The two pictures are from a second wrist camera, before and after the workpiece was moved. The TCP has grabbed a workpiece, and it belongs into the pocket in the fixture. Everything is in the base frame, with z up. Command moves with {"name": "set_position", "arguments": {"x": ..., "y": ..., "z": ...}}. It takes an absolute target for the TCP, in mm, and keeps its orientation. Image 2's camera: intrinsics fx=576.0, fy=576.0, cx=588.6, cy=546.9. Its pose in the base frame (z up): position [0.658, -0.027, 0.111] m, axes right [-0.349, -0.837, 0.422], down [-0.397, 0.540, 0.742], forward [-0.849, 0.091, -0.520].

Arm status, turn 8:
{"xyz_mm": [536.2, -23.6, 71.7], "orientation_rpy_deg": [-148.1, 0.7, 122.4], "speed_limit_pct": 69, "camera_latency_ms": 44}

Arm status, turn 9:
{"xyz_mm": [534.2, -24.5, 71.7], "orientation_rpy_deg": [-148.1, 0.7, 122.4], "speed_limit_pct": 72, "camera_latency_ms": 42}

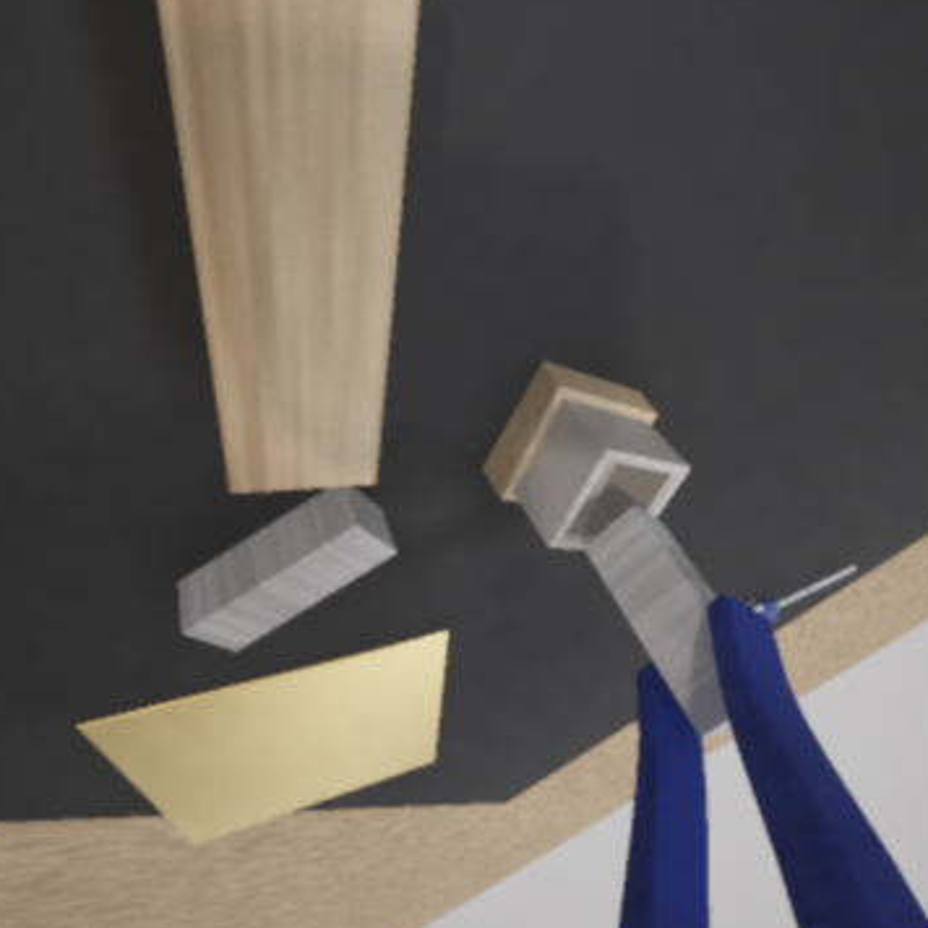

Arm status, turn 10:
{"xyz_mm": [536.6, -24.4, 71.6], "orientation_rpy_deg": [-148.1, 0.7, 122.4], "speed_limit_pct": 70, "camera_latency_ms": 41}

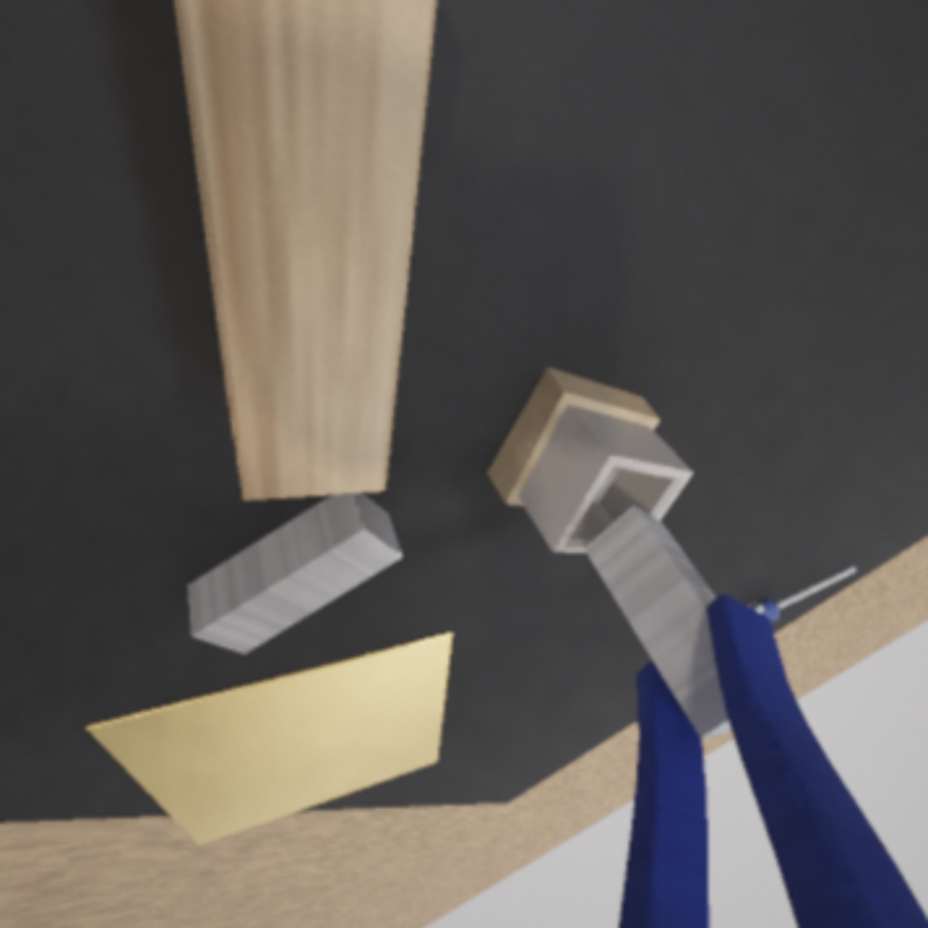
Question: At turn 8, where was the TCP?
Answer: [536.2, -23.6, 71.7]
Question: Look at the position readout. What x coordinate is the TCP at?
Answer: 536.6 mm
